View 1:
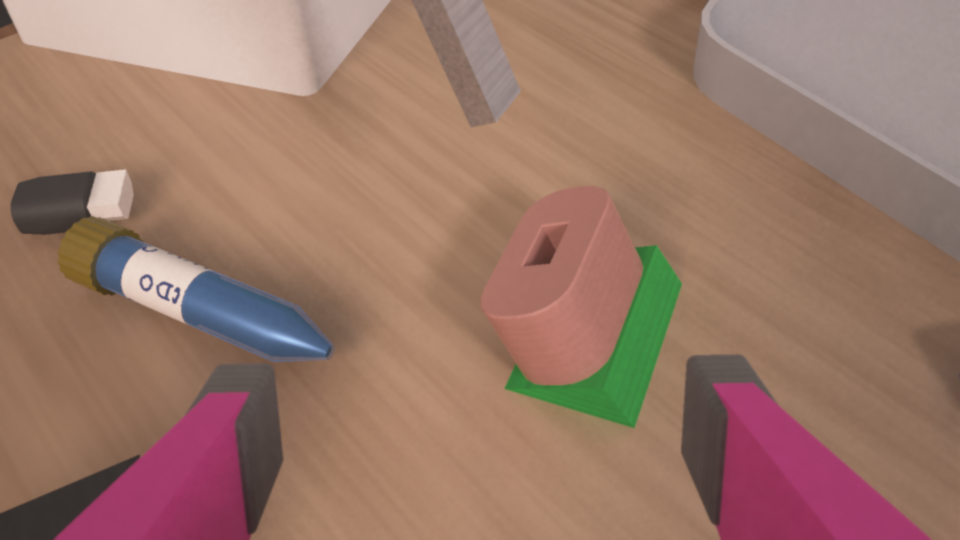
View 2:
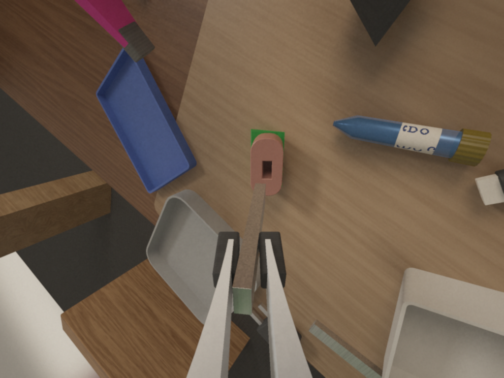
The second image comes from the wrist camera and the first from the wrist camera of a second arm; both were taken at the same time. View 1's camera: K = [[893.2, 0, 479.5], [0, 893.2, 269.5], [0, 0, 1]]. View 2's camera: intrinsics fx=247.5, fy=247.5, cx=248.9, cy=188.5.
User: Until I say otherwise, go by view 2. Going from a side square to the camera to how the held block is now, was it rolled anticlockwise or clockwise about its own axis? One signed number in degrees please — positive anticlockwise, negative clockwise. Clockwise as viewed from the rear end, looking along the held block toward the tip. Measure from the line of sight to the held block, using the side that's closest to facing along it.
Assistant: 7.7
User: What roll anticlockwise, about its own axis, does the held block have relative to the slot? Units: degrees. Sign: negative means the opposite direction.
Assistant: -0.2
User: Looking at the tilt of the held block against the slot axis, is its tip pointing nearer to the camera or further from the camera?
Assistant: Nearer
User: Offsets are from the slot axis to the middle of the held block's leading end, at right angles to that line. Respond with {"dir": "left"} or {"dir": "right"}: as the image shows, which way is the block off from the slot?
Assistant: {"dir": "left"}
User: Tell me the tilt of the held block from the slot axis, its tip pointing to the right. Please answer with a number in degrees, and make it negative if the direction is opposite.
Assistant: 0.5
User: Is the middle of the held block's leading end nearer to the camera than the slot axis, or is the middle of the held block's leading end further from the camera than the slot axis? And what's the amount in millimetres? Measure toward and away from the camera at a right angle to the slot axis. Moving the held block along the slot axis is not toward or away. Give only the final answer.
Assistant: Further, 4.3 mm
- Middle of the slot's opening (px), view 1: [545, 243]
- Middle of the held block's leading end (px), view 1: [496, 109]
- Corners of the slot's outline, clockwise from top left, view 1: [542, 225], [568, 222], [548, 262], [522, 265]
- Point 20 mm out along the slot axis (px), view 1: [511, 181]
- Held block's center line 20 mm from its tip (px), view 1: [460, 28]
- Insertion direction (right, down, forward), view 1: [0.45, 0.72, 0.53]
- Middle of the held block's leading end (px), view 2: [260, 192]
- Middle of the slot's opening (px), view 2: [267, 170]
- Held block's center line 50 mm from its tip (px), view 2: [252, 240]
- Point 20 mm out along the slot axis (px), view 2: [266, 178]
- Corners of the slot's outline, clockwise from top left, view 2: [262, 161], [272, 161], [271, 179], [262, 178]
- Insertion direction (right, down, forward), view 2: [0.10, -0.38, 0.92]
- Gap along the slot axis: 37.3 mm
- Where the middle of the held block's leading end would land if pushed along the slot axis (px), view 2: [263, 174]
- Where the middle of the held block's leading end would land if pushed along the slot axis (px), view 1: [561, 231]
